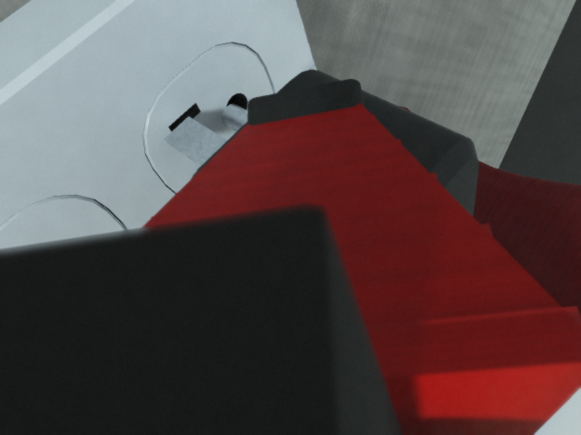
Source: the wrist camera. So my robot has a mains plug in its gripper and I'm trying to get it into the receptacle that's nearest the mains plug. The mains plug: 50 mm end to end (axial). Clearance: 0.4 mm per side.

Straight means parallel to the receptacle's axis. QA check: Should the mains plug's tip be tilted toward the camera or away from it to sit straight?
The tip should be tilted 3.6° away from the camera.

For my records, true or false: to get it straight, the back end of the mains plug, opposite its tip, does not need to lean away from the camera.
True

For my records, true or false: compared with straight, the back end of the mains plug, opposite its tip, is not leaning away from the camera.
False

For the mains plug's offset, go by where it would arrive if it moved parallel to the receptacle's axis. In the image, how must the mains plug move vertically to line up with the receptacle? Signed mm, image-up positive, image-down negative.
+2 mm

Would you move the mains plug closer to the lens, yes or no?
No
